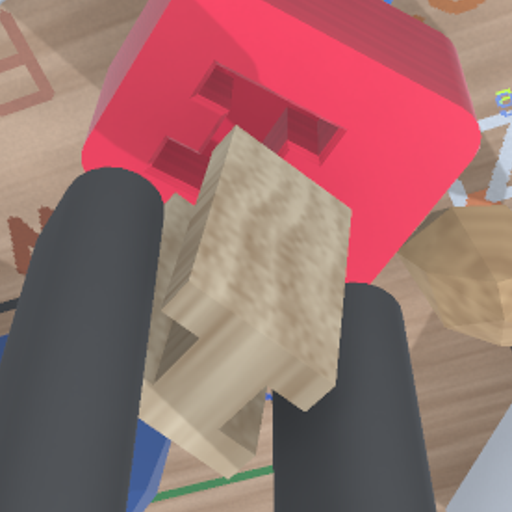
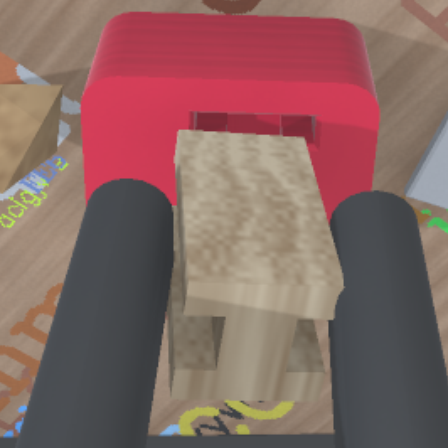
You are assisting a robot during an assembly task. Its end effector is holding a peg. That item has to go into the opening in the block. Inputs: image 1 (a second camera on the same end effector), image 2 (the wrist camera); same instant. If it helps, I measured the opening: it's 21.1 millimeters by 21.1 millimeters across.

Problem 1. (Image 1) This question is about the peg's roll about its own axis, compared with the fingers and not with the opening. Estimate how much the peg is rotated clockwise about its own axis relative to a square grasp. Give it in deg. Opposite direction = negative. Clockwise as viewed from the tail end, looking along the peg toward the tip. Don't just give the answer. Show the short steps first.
Across its tip, its midline runs from (194, 171) to (307, 253)
Square in the fingers, that would run from (189, 176) to (311, 248)
So it's rolled about 7° clockwise
Answer: 7
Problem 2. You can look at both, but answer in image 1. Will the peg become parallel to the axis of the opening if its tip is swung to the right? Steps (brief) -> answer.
Tip at (250, 212)
30 mm back along its center line: (215, 359)
If it were straight, that would be at (242, 369)
The difference has a component of 27.2 px to the left
At about 8.35 px/mm, that's 27.2 / 8.35 = 3.3 mm
Its tail end leans asin(3.3 / 30) = 6° that way, so its tip points to the right
Answer: No
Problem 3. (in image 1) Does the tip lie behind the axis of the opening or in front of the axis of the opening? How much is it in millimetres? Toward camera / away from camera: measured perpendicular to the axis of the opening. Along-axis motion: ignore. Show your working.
Image 1: tip at (250, 212), opening at (243, 150)
Image 2: tip at (233, 185), opening at (253, 166)
Let g be the gap along the axis, d the offset away from image 1's camera, and s the offset to the right in image 1
s ≈ 1.7 mm
In image 1 it looks 8.8 mm out along the axis: 0.57 g + 0.82 d - 0.01 s = 8.8
In image 2 it looks 3.1 mm out along the axis: 0.61 g - 0.72 d + 0.33 s = 3.1
Solving: g = 9.3 mm, d = 4.3 mm
Answer: Behind, 4.3 mm
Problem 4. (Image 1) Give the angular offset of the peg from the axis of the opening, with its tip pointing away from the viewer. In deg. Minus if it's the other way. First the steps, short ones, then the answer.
If it were straight, the peg would be seen about 38° from end-on
It's seen about 36° from end-on
Its tail end leans 38 - 36 = 2° toward the viewer, so its tip points away from the viewer
Answer: 2
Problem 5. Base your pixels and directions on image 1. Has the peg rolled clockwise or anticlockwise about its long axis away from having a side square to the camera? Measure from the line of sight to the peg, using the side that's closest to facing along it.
Clockwise
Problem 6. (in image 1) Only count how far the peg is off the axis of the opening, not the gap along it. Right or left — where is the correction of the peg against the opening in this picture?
Left
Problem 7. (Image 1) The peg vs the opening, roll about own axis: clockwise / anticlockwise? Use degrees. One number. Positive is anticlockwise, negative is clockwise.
-7
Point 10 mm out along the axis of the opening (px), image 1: (240, 190)
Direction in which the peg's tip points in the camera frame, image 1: [0.17, -0.39, 0.91]
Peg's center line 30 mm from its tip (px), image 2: (253, 321)
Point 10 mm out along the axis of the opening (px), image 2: (253, 203)
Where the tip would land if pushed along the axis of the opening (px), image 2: (234, 151)
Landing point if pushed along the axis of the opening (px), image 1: (253, 175)
